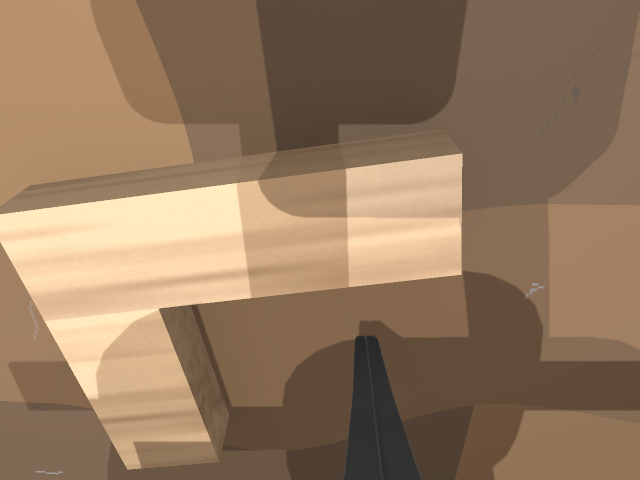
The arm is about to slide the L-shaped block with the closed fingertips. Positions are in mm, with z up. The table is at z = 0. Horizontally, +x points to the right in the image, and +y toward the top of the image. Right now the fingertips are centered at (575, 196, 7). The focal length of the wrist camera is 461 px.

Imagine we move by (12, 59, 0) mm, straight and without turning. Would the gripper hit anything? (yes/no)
yes

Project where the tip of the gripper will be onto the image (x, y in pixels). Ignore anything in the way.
(468, 47)
